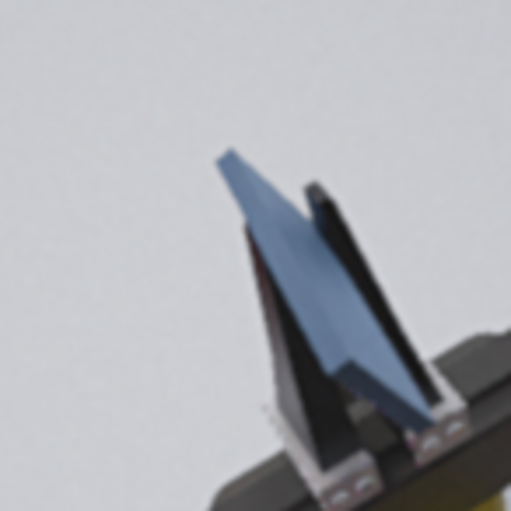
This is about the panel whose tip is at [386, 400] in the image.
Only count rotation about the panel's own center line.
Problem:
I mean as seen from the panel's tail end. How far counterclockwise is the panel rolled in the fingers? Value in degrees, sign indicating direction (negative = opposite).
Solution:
-20
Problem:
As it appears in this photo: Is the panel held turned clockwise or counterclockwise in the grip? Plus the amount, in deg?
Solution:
Counterclockwise, 20°
